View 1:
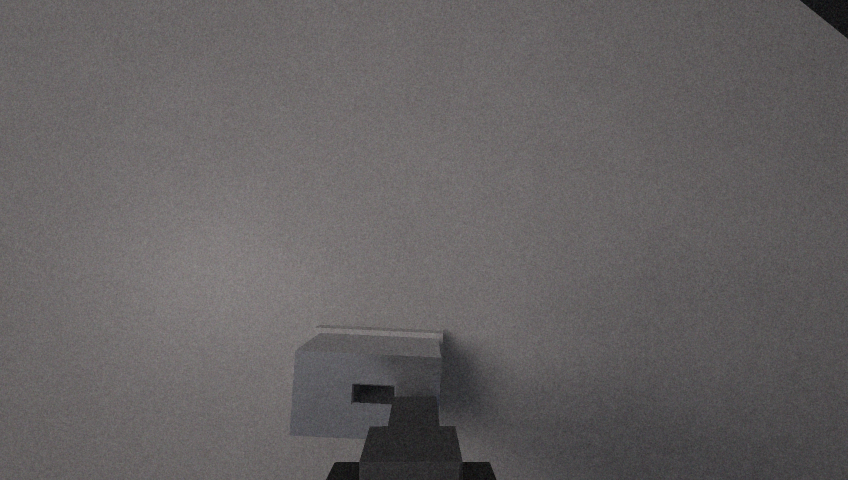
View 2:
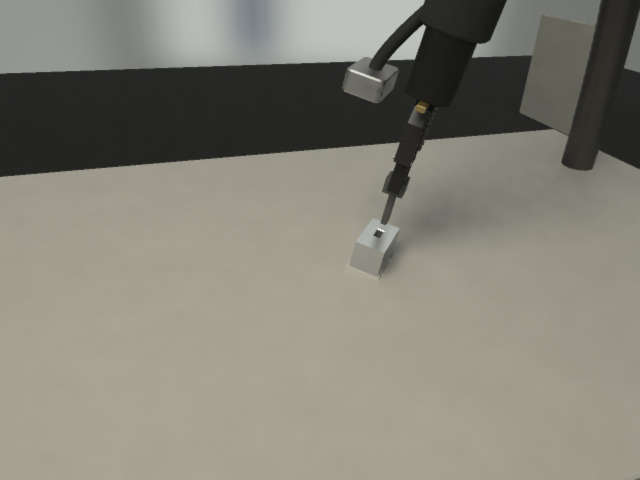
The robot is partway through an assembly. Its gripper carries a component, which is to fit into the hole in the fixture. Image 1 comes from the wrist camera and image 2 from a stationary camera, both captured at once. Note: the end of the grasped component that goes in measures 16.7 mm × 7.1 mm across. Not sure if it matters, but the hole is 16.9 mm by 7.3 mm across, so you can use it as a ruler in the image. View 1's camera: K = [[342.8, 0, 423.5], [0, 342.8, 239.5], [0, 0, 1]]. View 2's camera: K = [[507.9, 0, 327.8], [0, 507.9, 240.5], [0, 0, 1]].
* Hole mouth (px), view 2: (378, 233)
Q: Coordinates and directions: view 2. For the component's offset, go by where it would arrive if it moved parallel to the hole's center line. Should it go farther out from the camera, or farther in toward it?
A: Farther in toward the camera, 17 mm.
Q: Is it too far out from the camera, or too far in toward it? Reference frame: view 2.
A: Too far out from the camera, 17 mm.
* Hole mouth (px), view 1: (373, 395)
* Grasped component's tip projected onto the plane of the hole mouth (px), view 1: (415, 397)
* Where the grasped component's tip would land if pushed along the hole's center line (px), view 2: (383, 226)
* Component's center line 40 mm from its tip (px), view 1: (412, 466)
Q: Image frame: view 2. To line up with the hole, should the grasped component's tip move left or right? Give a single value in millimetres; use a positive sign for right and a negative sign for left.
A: -3
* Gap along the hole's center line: 7 mm
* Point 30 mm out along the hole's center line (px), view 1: (360, 431)
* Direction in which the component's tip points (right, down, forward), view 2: [-0.20, 0.81, 0.55]
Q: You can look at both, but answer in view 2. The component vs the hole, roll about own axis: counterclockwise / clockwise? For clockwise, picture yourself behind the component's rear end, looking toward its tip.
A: Counterclockwise
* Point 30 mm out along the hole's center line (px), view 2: (385, 211)
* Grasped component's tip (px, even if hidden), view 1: (414, 404)
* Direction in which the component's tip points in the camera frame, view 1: [-0.01, 0.05, 1.00]
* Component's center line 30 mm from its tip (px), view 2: (391, 199)
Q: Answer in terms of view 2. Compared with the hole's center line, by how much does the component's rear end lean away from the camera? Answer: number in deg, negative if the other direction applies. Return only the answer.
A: 0
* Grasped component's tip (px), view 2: (384, 221)
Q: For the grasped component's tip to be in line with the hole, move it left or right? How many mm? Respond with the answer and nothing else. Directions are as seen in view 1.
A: Left, 17 mm
